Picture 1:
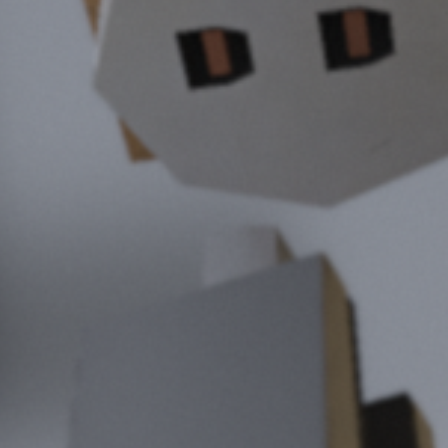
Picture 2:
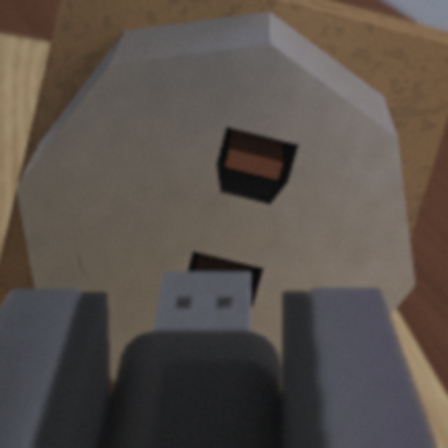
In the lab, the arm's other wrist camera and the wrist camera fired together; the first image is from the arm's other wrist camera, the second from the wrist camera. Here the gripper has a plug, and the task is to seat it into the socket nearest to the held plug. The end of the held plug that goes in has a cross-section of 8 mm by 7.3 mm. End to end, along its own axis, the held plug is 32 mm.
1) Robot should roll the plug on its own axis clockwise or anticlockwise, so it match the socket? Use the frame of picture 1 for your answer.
clockwise

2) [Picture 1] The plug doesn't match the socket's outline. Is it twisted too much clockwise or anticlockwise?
anticlockwise

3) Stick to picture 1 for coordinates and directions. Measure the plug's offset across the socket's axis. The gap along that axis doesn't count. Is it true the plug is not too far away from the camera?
No

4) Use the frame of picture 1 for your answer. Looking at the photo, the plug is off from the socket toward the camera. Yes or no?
No
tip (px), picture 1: (253, 251)
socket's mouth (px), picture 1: (216, 57)
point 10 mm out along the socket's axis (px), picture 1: (216, 116)
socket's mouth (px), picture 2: (253, 167)
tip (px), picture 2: (207, 307)
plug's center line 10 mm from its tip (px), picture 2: (202, 369)
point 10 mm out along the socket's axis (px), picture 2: (253, 203)
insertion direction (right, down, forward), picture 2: [0.00, -0.18, 0.98]
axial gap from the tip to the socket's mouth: 27.5 mm
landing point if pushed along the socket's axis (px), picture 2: (219, 186)
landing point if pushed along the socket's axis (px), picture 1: (249, 75)
